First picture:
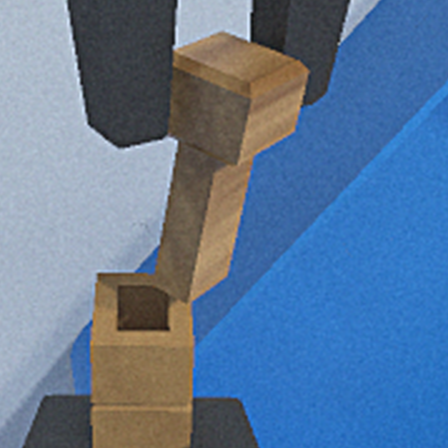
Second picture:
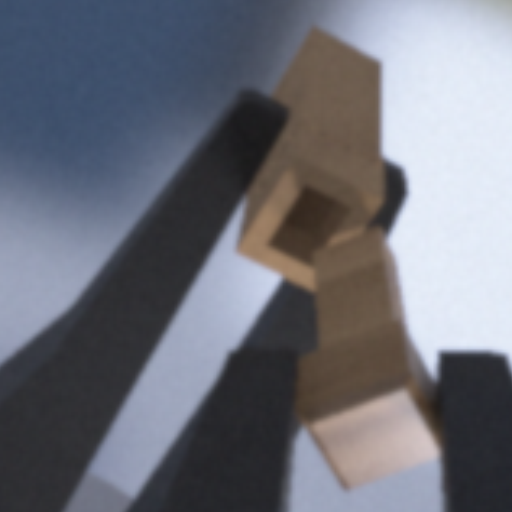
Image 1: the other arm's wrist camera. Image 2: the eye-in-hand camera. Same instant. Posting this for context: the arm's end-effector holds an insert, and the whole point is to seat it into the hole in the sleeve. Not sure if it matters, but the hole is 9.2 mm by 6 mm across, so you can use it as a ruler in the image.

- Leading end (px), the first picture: (190, 281)
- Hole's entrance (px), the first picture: (142, 307)
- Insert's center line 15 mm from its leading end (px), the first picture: (213, 167)
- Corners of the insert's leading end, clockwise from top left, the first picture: (152, 285), (192, 258), (227, 277), (187, 306)
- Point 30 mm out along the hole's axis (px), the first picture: (144, 59)
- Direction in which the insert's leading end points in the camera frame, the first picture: [-0.13, 0.86, 0.49]
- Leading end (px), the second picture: (354, 253)
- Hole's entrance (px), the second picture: (308, 226)
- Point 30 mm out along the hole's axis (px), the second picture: (291, 395)
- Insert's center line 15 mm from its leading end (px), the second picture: (365, 345)
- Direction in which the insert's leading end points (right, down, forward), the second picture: [-0.09, -0.47, 0.88]
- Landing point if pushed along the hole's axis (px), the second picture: (355, 240)
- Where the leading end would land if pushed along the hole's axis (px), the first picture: (189, 302)
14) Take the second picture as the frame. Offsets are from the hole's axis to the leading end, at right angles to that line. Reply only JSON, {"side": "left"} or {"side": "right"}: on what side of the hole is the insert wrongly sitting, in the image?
{"side": "right"}
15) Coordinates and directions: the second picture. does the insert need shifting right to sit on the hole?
no
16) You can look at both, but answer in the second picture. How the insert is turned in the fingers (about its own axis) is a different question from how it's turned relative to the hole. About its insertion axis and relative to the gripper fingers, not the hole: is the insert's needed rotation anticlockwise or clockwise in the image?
clockwise
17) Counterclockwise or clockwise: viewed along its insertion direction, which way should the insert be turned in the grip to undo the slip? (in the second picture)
It should be turned clockwise in the grip.
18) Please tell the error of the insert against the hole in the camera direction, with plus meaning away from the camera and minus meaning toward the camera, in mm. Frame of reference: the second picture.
+1.3 mm
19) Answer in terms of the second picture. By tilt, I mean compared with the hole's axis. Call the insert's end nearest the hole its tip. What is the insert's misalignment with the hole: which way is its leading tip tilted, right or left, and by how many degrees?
Left, 6 degrees
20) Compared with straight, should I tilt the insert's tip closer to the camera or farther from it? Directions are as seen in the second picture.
Farther from the camera.
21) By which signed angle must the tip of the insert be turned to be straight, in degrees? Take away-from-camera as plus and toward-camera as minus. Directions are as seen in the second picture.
+6°
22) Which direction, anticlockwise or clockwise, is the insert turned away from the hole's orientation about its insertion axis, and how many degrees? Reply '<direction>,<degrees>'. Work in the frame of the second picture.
clockwise,37
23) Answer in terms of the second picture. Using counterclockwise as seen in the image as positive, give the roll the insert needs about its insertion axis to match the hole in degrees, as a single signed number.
37
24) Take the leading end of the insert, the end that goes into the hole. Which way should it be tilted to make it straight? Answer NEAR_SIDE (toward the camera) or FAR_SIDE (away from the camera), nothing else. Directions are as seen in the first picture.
NEAR_SIDE
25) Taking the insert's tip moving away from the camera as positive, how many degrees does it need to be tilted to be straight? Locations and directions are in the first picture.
-2°
